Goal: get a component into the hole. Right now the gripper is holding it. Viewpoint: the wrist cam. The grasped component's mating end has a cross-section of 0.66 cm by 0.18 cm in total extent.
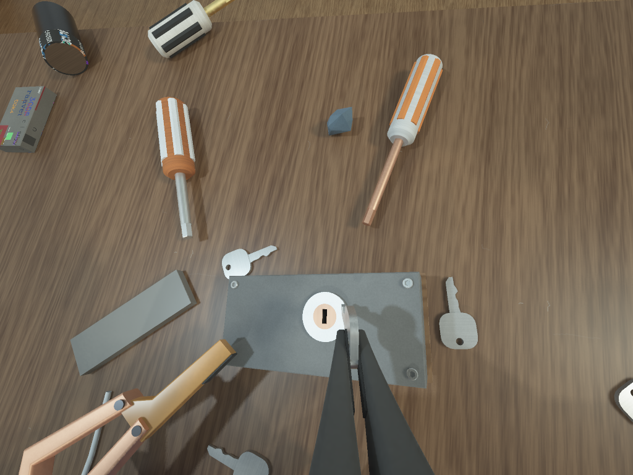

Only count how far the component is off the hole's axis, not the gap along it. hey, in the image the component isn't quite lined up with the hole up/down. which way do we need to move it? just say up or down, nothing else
down

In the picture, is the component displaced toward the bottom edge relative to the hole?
No

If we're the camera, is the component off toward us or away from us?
toward us

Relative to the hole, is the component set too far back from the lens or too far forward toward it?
Too far forward toward the lens, 12 mm.

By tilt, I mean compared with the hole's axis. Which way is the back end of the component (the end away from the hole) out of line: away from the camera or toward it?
Toward it

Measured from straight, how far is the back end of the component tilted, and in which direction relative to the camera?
22°, toward the camera

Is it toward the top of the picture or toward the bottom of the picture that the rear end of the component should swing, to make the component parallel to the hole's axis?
up

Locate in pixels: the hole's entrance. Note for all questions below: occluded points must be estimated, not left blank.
(324, 316)

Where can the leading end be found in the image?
(343, 306)

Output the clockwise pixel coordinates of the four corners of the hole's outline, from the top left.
(322, 309), (327, 309), (326, 323), (322, 323)

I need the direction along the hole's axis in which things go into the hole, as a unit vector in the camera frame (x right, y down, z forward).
[0.37, 0.24, 0.90]

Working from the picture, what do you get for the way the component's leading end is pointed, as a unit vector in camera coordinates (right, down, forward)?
[0.00, -0.12, 0.99]

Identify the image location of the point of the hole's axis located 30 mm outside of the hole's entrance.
(299, 316)

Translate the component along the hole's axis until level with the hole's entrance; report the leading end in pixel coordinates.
(347, 306)

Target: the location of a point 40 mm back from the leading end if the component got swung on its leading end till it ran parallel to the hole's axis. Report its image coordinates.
(310, 303)
